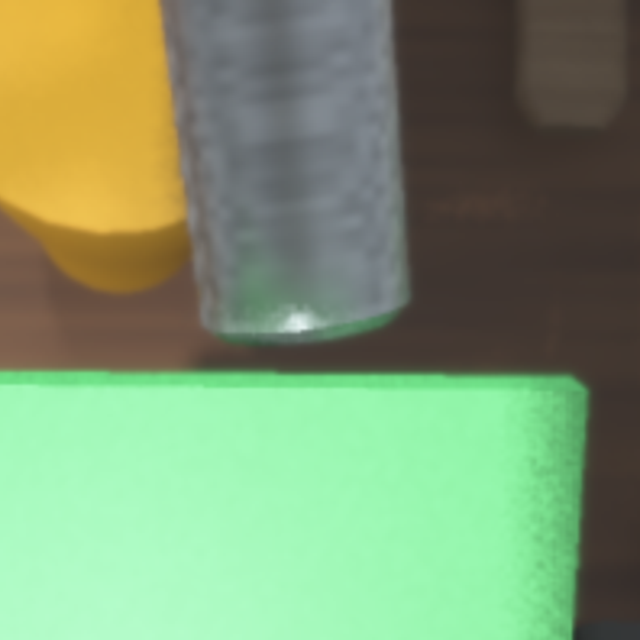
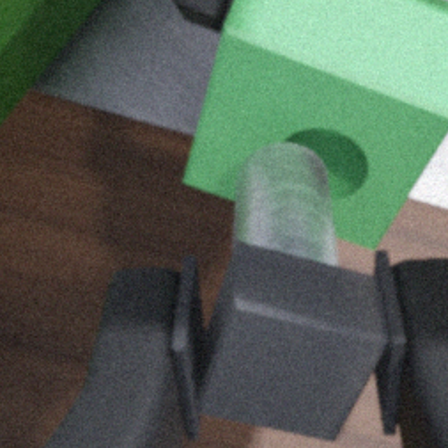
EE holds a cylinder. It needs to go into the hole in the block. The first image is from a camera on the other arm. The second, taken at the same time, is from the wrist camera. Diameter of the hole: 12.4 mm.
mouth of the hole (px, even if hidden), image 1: [230, 388]
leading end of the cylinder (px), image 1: [306, 323]
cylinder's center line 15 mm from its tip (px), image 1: [277, 33]
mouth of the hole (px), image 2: [322, 165]
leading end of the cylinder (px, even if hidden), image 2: [282, 181]
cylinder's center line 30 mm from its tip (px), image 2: [286, 332]
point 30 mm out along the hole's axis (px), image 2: [277, 347]
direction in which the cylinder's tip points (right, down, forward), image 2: [0.01, -0.66, 0.75]
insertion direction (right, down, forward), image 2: [0.22, -0.79, 0.57]
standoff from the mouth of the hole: 0.4 cm
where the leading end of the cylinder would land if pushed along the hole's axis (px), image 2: [287, 162]
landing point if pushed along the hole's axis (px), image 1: [305, 390]
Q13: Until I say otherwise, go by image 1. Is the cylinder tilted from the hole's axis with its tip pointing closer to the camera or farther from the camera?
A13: farther
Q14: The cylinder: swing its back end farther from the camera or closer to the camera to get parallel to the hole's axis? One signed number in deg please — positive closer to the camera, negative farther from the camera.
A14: -16
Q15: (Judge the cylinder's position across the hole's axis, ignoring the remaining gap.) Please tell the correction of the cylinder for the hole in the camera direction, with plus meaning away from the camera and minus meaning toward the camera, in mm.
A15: -2 mm
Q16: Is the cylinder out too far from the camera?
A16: Yes
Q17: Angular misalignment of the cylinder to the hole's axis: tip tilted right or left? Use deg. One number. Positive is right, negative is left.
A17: 8
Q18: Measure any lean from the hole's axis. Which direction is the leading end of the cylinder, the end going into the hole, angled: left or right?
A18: right
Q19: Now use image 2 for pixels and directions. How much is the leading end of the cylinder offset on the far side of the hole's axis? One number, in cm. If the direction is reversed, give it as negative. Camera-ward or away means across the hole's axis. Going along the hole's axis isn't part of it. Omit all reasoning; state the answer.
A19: 0.1
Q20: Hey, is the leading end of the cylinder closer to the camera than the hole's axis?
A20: no
